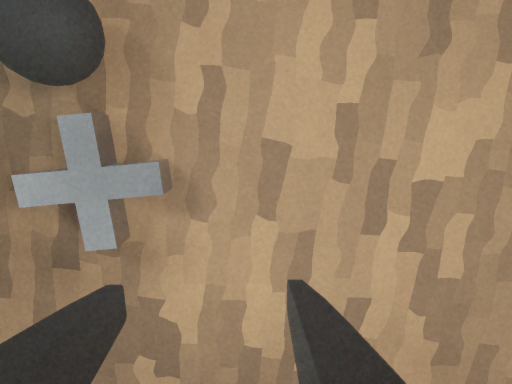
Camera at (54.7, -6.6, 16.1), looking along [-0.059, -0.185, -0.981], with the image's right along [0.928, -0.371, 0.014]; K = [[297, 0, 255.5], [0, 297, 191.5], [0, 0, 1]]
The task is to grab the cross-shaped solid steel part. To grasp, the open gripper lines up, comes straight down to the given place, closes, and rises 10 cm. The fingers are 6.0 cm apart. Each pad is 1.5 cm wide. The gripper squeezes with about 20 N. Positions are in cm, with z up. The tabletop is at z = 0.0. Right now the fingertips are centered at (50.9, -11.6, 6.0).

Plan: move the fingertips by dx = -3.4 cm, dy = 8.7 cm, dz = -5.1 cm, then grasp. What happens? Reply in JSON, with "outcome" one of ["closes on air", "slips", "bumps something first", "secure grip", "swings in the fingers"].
{"outcome": "secure grip"}

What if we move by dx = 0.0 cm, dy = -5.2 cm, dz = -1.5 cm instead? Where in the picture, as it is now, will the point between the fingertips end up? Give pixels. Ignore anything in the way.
(257, 377)

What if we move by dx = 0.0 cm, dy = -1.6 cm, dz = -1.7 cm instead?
(226, 308)

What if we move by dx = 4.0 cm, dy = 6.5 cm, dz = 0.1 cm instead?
(237, 84)

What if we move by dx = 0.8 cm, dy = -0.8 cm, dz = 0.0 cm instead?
(234, 308)

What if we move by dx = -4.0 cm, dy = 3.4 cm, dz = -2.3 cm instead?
(98, 234)

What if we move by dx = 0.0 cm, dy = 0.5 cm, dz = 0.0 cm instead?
(201, 287)

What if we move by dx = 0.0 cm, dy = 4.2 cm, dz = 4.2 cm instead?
(91, 236)
